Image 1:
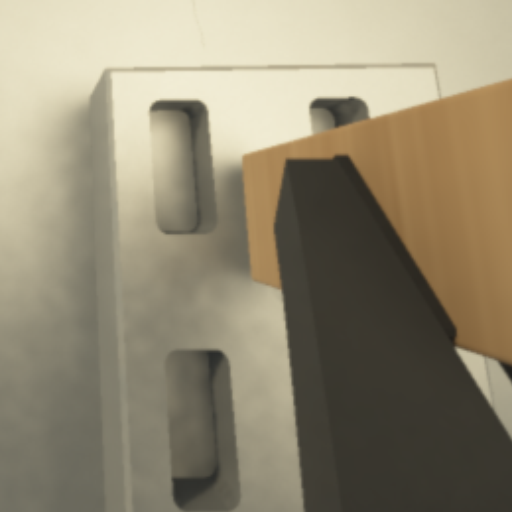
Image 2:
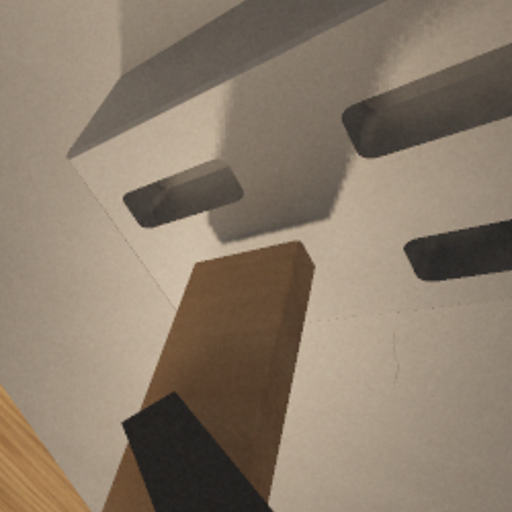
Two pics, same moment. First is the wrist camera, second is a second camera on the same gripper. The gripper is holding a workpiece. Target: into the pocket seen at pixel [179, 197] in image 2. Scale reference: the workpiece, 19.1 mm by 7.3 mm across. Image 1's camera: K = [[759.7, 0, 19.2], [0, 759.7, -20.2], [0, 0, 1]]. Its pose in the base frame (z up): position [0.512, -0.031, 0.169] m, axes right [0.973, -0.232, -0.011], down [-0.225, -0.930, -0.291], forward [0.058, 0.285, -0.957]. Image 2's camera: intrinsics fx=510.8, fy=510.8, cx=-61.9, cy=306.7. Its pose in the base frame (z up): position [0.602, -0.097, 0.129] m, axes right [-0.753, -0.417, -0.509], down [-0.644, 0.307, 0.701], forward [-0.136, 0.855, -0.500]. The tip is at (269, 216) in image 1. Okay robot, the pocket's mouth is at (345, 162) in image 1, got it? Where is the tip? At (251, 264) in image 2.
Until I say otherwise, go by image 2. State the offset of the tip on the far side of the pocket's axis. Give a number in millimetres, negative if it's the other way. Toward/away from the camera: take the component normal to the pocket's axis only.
7

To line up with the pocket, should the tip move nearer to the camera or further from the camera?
Nearer

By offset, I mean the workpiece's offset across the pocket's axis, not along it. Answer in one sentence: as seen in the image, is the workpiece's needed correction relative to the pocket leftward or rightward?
Its needed correction is leftward.

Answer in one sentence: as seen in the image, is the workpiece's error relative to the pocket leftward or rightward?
Its error is rightward.
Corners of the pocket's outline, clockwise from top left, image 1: (307, 97), (366, 96), (386, 231), (324, 232)
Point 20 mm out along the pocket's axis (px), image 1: (402, 154)
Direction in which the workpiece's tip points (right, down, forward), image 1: [0.03, 0.29, 0.96]
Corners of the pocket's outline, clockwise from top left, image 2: (118, 195), (222, 155), (248, 198), (143, 231)
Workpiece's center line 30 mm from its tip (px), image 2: (215, 388)
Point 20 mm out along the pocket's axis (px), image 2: (148, 262)
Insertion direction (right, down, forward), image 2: [0.51, -0.70, 0.50]
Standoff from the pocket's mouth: 6 mm
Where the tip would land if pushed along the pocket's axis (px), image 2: (257, 243)
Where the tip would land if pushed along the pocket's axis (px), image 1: (257, 216)

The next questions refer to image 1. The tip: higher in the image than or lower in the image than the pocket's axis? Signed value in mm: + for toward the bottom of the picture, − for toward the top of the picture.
7

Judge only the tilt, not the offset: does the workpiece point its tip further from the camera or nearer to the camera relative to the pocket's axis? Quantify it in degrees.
Further, 1°
